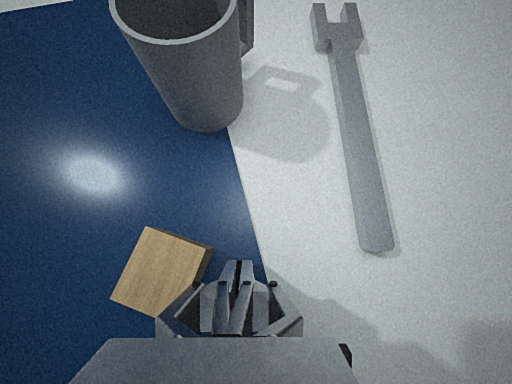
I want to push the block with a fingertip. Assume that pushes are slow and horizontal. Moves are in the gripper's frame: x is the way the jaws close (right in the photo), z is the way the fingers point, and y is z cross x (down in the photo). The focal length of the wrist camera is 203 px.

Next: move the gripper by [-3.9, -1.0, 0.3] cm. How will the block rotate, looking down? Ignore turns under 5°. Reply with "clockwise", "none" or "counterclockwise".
counterclockwise

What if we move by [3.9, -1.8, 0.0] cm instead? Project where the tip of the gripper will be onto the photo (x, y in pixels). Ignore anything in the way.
[290, 251]
